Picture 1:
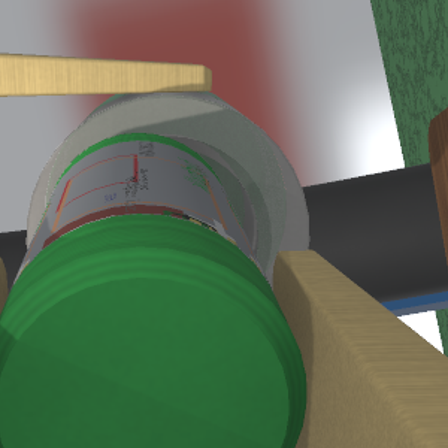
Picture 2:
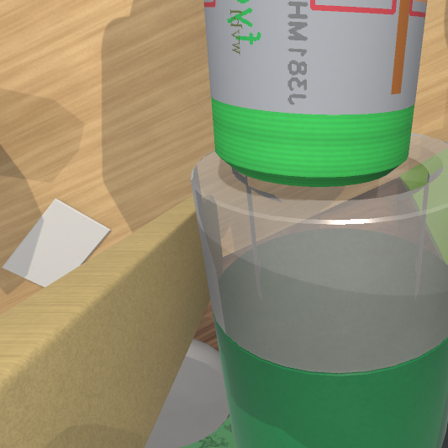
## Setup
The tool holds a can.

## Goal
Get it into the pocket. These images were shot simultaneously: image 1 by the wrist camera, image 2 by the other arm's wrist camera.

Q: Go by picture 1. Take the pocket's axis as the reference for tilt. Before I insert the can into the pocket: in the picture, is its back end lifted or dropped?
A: Dropped

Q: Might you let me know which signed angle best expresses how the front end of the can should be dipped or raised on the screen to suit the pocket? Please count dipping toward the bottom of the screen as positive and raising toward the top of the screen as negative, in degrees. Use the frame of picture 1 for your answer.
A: +3°

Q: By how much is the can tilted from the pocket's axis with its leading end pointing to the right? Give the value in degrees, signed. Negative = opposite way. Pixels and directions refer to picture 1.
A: -1

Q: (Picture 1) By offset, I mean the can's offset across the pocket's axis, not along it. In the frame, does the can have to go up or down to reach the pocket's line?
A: It has to go down in the frame.

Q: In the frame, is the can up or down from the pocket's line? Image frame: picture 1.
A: It's up from the line in the frame.
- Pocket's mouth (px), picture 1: (167, 242)
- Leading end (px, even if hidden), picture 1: (138, 222)
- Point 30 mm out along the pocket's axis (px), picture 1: (170, 294)
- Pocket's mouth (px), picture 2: (337, 160)
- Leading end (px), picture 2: (312, 159)
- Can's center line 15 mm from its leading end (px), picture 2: (314, 58)
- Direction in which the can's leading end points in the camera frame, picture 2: [-0.04, 0.90, 0.43]
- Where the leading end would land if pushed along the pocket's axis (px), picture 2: (312, 169)
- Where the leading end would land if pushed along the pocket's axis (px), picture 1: (139, 219)
